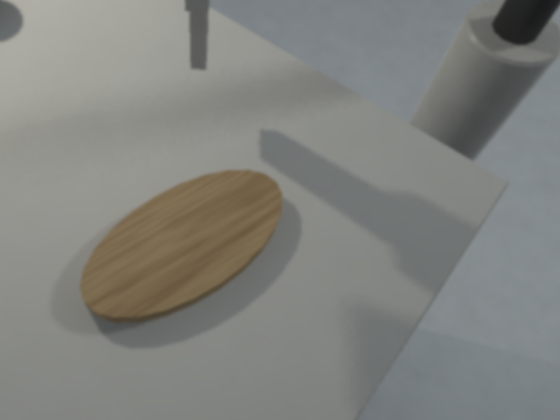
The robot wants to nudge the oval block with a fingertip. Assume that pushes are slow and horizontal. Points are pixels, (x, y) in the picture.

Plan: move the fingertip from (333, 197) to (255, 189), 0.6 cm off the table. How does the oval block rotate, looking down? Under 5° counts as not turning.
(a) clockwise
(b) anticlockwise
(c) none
b
